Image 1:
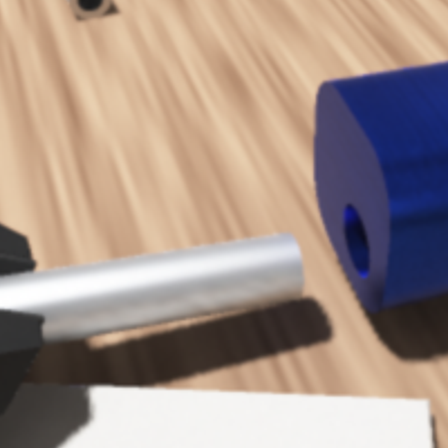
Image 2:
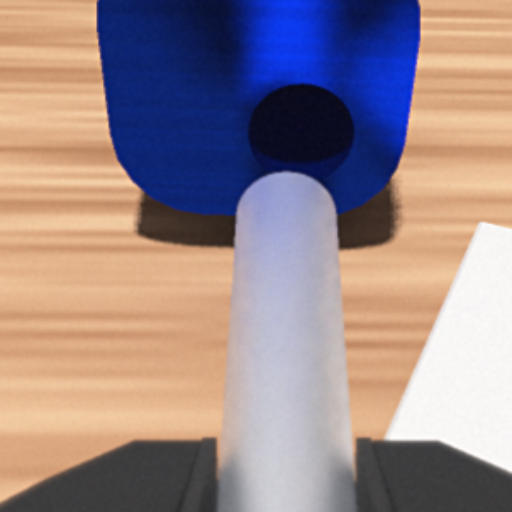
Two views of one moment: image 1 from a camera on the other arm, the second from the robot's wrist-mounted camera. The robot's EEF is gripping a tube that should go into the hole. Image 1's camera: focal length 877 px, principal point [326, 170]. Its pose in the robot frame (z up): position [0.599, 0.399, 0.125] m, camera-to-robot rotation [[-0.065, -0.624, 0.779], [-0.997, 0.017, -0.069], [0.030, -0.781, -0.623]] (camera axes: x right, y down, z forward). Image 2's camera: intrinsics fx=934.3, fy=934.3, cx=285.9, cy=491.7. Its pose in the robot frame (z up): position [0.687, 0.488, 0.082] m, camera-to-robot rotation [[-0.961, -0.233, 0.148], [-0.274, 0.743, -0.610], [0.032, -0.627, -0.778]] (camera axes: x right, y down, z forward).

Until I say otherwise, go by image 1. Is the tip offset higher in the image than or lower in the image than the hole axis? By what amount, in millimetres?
Lower, 2 mm
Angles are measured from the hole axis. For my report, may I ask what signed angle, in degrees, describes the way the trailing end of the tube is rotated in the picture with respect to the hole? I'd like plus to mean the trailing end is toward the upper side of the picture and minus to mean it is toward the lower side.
+2.9°
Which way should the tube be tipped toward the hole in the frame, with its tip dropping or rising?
rising
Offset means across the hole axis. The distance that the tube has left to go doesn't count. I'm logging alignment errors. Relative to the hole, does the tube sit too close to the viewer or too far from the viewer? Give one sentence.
It sits too far from the viewer.
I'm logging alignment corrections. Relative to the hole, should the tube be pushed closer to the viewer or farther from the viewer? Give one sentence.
It should be pushed closer to the viewer.
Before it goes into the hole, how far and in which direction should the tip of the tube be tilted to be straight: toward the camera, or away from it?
3.4° toward the camera
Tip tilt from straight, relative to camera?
3.4° away from the camera.
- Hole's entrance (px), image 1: [356, 240]
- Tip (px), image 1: [293, 265]
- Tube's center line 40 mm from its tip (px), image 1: [61, 304]
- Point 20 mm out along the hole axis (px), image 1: [247, 264]
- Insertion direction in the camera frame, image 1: [0.94, -0.18, 0.27]
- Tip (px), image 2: [286, 218]
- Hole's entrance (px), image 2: [301, 135]
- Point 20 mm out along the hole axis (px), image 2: [301, 231]
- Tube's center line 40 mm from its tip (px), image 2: [286, 448]
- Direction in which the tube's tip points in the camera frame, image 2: [0.00, -0.73, 0.69]
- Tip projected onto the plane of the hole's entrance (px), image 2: [287, 166]
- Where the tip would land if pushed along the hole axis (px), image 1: [351, 252]
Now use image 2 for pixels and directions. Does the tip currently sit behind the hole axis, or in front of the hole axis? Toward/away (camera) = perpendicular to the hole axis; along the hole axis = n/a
Behind
